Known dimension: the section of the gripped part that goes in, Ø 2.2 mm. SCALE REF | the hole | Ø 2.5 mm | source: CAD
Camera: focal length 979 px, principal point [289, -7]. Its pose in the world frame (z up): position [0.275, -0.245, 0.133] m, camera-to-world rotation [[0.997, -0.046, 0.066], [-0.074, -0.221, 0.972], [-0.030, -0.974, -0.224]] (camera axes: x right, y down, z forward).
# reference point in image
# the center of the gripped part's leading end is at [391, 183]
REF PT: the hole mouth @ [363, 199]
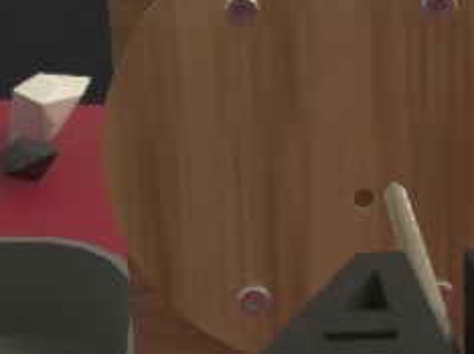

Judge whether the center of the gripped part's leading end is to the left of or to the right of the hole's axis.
right

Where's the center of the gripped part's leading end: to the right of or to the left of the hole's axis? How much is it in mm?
right, 3.6 mm

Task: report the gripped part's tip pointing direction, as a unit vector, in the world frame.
[0.07, 0.99, -0.07]

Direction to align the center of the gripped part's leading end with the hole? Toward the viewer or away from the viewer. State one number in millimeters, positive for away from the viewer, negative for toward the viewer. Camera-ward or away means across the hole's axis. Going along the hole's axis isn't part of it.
10.0

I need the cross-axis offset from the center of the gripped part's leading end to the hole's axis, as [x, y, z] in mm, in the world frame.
[-1.7, 0.1, -10.5]

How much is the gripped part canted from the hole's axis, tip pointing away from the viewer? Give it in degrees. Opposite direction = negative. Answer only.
4

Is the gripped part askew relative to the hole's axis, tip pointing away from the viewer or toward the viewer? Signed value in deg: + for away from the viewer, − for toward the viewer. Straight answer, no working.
4

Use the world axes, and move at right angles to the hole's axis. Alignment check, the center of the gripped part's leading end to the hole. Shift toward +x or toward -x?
-x

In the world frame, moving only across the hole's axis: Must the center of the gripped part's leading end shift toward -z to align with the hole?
yes

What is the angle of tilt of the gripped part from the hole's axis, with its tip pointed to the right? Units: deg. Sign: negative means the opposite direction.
-1

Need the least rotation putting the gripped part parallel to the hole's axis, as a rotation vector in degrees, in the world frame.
[4, 0, 0]
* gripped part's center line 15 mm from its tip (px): [409, 240]
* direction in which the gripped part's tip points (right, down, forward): [0.00, -0.15, 0.99]
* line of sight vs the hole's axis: 25°
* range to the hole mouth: 12.6 cm
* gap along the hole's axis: 18.8 mm
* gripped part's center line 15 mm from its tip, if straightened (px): [409, 252]
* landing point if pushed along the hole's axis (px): [376, 120]
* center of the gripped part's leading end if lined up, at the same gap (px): [376, 274]
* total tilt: 4°
